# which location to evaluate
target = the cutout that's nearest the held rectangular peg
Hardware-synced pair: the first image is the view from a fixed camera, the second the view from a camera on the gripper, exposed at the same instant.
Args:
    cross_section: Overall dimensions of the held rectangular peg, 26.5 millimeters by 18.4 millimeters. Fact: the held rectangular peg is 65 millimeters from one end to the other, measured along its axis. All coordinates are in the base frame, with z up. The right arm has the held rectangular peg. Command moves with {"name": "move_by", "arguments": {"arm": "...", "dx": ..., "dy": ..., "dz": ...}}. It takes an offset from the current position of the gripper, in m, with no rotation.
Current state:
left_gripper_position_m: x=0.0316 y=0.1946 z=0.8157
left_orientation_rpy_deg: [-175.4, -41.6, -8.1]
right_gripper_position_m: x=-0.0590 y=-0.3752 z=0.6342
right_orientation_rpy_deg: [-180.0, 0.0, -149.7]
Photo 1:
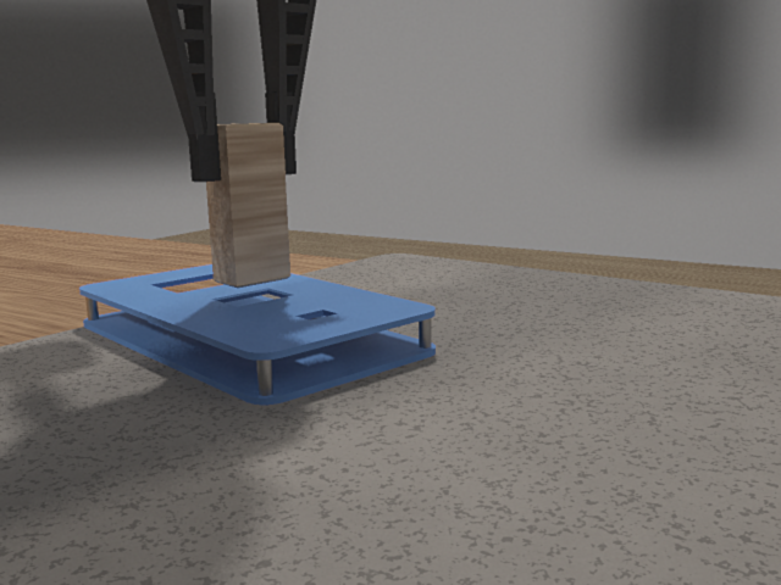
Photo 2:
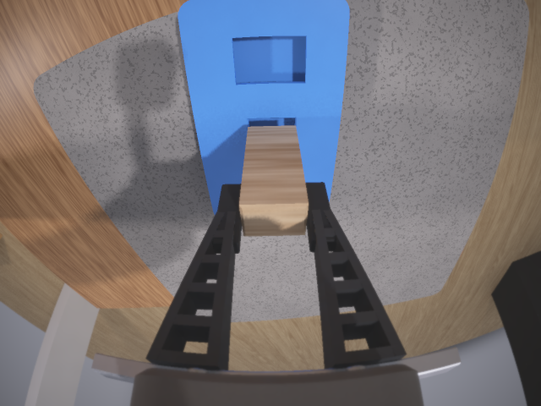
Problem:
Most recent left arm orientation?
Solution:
[-175.4, -41.6, -8.1]
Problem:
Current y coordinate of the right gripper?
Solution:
-0.3752 m
